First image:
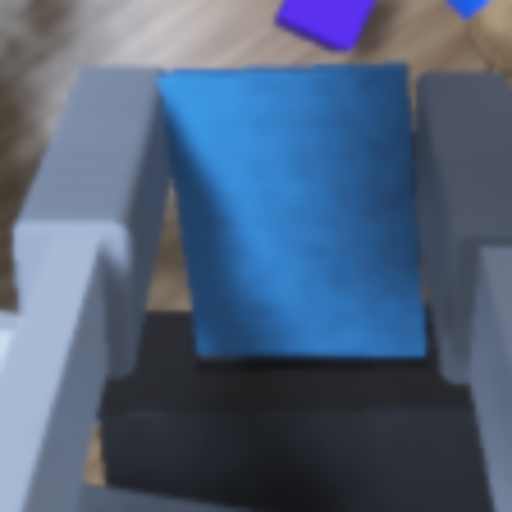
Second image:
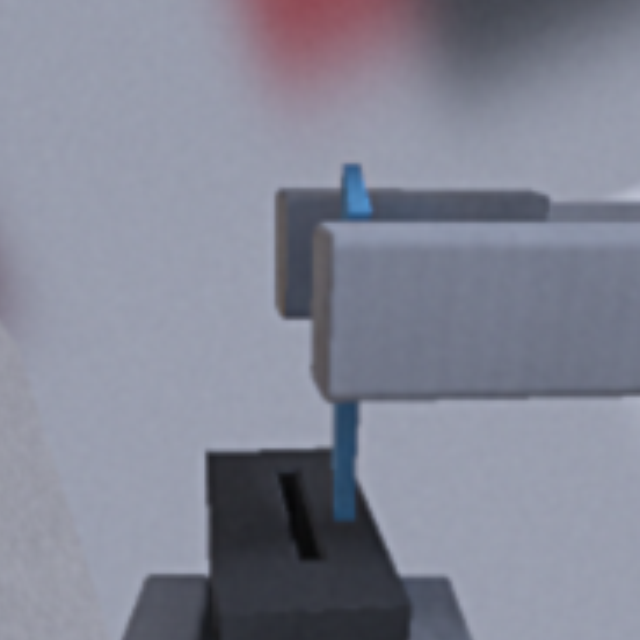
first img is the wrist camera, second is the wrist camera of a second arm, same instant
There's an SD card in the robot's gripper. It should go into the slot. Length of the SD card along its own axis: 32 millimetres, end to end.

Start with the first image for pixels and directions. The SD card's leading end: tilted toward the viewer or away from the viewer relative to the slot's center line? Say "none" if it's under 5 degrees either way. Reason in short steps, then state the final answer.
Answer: If it were straight, the SD card would be seen about 55° from end-on
It's seen about 55° from end-on
Its back end leans 55 - 55 = 0°
Answer: none
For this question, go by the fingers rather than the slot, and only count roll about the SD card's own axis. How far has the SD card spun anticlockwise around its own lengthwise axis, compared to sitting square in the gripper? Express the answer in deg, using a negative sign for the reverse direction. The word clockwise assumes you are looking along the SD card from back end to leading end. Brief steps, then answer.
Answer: Across its leading end, its midline runs from [200, 349] to [426, 351]
Square in the fingers, that would run from [198, 358] to [425, 342]
So it's rolled about 8° clockwise
Answer: -8
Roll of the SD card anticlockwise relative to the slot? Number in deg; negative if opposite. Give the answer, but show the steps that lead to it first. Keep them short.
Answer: Across its leading end, its midline runs from [200, 349] to [426, 351]
Matched to the slot, that would run from [198, 358] to [425, 342]
So it's rolled about 8° clockwise
Answer: -8
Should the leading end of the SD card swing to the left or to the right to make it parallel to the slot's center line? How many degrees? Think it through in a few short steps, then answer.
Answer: Leading end at [311, 350]
30 mm back along its center line: [283, 88]
If it were straight, that would be at [301, 88]
The difference has a component of 18.5 px to the left
At about 10.41 px/mm, that's 18.5 / 10.41 = 1.8 mm
Its back end leans asin(1.8 / 30) = 3° that way, so its leading end points to the right
Answer: 3 degrees left
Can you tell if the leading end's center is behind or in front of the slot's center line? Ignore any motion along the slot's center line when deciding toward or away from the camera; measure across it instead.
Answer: in front
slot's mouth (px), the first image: [311, 360]
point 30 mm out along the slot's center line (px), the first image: [302, 113]
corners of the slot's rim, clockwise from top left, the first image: [201, 355], [421, 351], [423, 364], [200, 369]
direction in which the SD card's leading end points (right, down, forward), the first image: [0.10, 0.92, 0.37]
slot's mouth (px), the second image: [297, 510]
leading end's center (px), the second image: [341, 470]
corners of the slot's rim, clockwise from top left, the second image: [276, 469], [295, 469], [322, 558], [299, 559]
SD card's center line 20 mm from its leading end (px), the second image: [349, 303]
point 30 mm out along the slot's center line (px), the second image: [302, 252]
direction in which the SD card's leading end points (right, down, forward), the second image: [-0.01, 0.84, 0.54]
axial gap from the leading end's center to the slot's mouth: 5.0 mm
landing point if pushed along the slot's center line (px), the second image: [340, 508]
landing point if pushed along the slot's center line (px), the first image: [312, 389]
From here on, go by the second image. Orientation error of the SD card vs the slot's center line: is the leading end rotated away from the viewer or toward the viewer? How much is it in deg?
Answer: 3 degrees away
